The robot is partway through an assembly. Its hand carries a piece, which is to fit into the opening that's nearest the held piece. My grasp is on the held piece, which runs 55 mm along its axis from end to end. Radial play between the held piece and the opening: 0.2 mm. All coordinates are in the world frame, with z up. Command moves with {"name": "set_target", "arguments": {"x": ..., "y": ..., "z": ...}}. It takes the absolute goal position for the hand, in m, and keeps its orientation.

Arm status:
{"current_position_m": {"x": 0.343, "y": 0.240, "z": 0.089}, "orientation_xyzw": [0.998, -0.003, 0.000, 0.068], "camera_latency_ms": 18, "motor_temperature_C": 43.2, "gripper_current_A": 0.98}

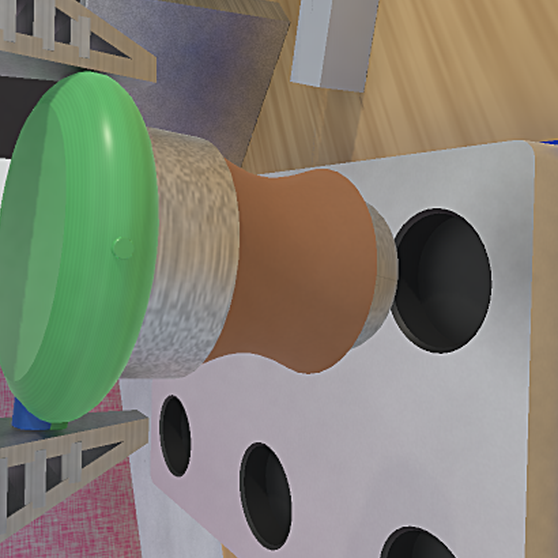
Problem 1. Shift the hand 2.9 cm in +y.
{"name": "set_target", "arguments": {"x": 0.343, "y": 0.269, "z": 0.089}}
